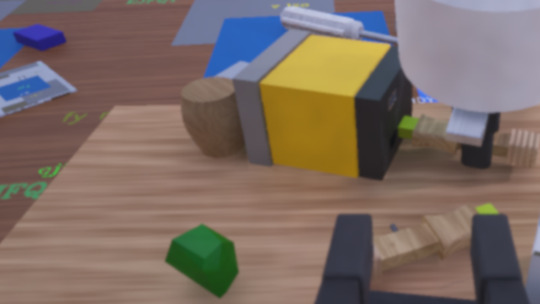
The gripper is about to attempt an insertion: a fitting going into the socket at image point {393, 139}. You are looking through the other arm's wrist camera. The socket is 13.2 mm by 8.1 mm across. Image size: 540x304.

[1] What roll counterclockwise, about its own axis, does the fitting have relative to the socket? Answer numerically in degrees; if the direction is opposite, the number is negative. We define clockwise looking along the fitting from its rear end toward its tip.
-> 0

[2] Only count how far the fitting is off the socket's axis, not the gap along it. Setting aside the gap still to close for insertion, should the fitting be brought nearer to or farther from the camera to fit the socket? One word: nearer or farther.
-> nearer

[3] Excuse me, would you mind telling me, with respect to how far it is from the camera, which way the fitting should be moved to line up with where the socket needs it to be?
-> Nearer the camera

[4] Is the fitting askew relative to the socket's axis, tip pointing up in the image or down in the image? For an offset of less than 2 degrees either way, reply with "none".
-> none

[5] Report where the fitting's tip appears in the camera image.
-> (401, 127)

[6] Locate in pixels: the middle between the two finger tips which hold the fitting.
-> (480, 146)

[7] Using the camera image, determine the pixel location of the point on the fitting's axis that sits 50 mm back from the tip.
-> (486, 142)

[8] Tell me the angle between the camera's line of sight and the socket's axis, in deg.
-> 76 degrees

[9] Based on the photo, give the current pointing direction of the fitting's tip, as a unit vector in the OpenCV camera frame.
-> [-0.96, -0.18, 0.21]

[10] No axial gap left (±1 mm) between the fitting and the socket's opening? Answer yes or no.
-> Yes

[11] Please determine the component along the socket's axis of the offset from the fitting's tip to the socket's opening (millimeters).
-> 0.8 mm

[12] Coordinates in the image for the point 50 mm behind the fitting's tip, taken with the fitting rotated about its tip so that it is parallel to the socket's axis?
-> (487, 140)

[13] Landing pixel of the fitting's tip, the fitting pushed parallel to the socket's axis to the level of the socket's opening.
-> (399, 126)

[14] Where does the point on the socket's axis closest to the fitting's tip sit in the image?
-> (394, 140)
